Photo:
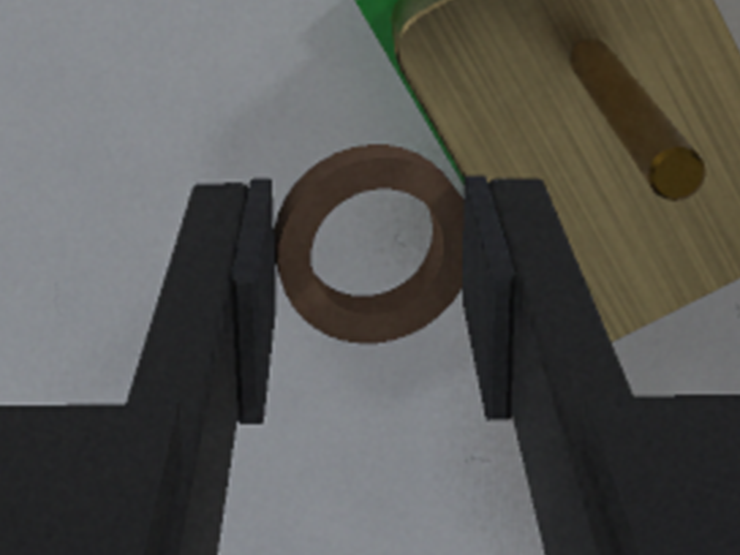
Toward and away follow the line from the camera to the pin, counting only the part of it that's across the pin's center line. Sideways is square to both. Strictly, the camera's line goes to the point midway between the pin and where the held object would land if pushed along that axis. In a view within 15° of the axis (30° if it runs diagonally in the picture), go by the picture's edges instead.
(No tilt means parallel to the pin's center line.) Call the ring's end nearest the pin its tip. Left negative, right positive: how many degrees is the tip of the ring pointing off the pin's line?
-11°
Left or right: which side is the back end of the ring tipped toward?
Right
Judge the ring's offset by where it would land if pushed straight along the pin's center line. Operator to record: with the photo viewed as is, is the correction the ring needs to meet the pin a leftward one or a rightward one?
Rightward
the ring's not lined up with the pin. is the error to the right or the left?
to the left
